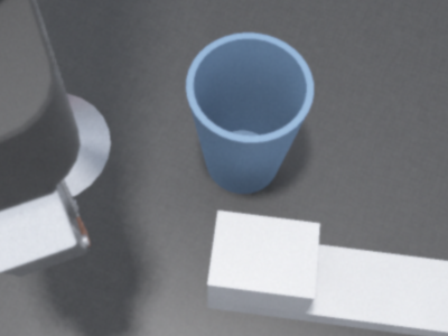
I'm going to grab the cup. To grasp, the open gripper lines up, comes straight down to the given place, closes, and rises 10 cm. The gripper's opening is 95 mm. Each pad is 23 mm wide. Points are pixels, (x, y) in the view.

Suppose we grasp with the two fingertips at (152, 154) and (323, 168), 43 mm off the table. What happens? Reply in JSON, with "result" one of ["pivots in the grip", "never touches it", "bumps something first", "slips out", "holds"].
{"result": "holds"}
